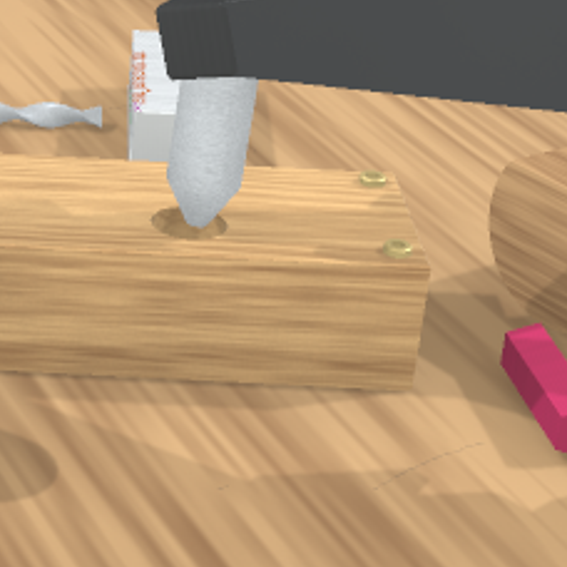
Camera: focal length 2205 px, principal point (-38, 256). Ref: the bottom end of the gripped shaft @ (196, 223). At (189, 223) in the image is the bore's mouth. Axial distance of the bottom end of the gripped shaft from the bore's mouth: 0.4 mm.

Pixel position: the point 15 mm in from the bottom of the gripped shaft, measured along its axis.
(208, 148)
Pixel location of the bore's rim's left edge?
(150, 219)
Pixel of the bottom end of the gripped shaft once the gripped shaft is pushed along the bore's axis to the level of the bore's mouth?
(196, 225)
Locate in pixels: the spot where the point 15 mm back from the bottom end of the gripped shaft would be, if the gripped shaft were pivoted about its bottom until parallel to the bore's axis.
(204, 151)
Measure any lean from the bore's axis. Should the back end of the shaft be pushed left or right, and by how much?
Left, 3°
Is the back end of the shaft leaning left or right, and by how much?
Right, 3°
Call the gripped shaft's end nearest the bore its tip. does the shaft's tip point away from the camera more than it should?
no
